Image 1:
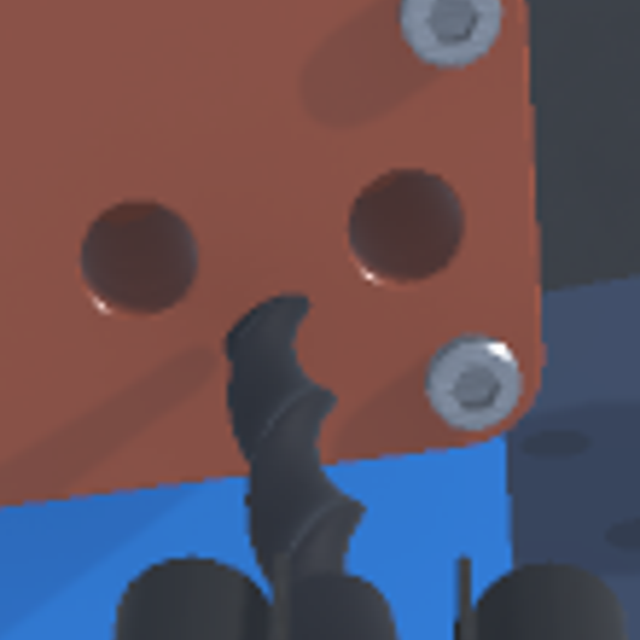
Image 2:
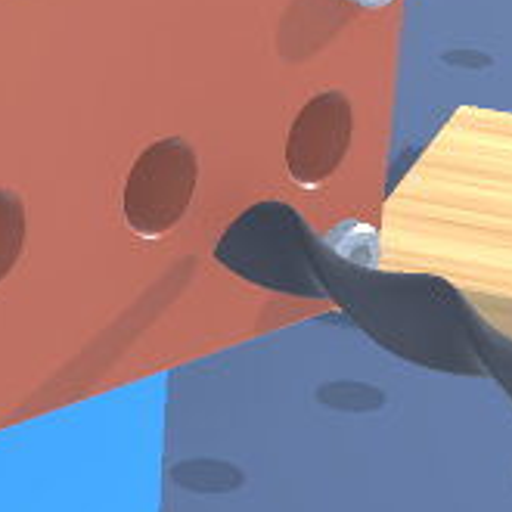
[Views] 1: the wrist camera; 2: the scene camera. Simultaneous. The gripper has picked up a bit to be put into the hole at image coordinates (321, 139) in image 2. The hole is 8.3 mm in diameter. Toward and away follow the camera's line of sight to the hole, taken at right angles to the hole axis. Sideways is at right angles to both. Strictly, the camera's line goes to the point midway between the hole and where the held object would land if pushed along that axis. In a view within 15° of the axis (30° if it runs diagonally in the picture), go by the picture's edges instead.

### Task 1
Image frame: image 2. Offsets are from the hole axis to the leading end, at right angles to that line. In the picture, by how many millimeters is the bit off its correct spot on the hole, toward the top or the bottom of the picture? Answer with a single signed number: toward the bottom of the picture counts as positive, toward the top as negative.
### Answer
+9.6 mm
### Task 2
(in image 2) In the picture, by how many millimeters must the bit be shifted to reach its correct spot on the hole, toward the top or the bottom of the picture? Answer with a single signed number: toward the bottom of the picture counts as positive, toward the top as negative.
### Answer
-9.6 mm
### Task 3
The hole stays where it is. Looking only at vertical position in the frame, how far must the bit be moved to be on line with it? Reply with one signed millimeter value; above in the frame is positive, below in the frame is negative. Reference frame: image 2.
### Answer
+9.6 mm
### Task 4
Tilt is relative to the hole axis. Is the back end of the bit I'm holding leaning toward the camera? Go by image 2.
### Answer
Yes.
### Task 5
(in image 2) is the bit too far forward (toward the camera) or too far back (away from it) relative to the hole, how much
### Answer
too far forward, 6.9 mm
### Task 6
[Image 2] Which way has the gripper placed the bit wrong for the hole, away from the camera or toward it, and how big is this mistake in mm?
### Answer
Toward the camera, 6.9 mm.
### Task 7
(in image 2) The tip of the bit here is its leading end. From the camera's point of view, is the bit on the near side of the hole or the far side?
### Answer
The near side.
